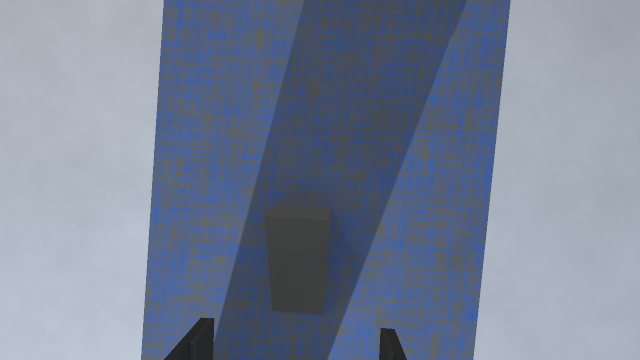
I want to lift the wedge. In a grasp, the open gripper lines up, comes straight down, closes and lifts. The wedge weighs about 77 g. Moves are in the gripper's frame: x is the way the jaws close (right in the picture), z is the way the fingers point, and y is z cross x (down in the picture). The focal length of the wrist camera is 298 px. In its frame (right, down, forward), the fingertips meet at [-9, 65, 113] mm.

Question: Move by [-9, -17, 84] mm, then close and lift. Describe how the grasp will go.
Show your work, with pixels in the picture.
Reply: Open fingertips: [250, 245] and [345, 250]
Their height above the table: 31 mm
Way in: clear.
The fingers overlap it by 12 mm from their tips.
Width at the pads: 38 mm
Once gripped, the pads press on it head-on.
Weight: about 77 g
Center of mass: [299, 248], 6 mm horizontally from the middle of where it's gripped
The pads can hold that.
Answer: It's held firmly, and lifts cleanly.
